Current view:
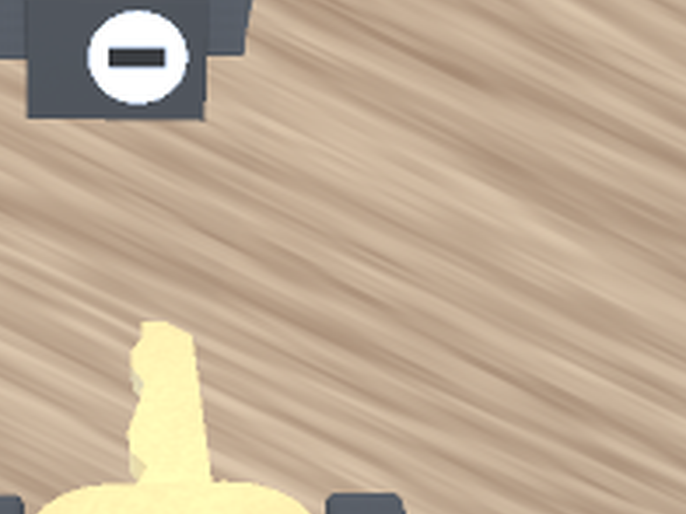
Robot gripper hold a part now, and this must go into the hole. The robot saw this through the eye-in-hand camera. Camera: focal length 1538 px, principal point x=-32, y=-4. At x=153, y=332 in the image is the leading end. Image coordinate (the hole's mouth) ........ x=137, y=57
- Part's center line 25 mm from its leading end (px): x=166, y=482
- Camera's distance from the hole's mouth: 21.3 cm
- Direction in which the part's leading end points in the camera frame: [0.07, -0.31, 0.95]
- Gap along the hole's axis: 60.6 mm
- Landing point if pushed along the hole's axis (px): x=141, y=113
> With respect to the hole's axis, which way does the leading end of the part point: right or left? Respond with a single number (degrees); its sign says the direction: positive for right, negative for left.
-1
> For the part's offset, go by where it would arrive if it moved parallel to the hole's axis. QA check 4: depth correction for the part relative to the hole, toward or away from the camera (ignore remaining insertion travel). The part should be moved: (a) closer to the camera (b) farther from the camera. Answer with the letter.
a
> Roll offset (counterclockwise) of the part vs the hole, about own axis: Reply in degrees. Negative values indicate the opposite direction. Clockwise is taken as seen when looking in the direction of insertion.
3
